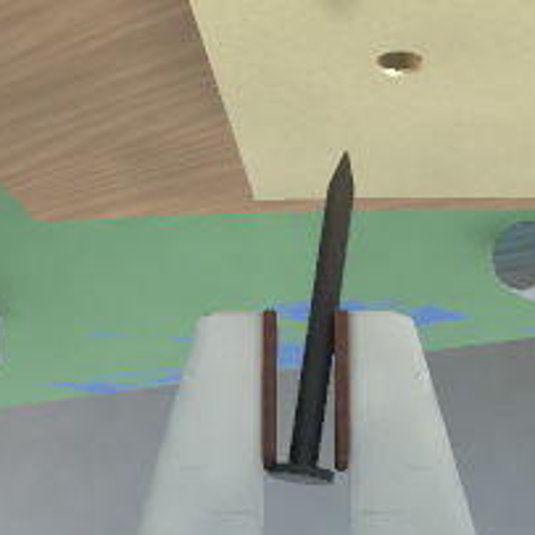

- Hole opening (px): (399,63)
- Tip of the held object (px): (346,151)
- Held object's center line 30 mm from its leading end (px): (306,437)
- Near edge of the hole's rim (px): (399,53)
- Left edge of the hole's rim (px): (376,63)
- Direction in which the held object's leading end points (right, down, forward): [0.14, -0.96, 0.23]
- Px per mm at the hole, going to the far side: 4.5
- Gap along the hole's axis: 8.4 mm
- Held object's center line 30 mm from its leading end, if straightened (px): (350,444)
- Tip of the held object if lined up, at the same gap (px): (402,137)
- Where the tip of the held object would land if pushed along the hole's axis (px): (345,80)
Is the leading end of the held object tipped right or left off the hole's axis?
Right
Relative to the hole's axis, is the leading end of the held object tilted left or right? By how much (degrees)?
Right, 8 degrees
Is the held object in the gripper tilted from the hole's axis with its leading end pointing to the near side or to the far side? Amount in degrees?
Far side, 5 degrees
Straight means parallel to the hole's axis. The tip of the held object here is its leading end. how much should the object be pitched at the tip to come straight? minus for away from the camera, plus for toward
+5°
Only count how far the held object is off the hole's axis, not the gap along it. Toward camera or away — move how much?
3.5 mm toward the camera.
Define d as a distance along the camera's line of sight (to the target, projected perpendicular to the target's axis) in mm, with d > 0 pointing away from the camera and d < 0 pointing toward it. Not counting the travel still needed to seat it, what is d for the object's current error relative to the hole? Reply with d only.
3.5
